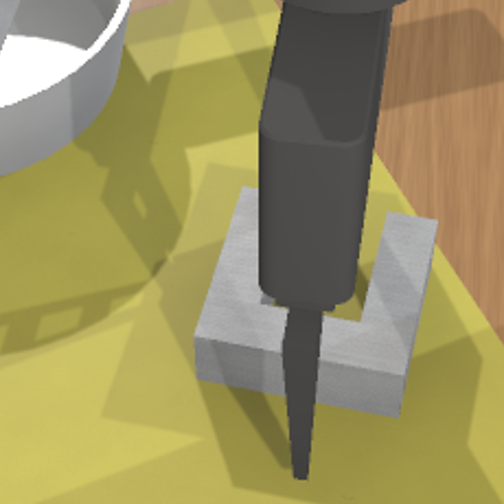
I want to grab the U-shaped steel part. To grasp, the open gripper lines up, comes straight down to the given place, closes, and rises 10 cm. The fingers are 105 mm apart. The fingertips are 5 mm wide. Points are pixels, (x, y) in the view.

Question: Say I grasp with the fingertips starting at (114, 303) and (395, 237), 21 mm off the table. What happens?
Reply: A finger hits the U-shaped steel part on the way in.
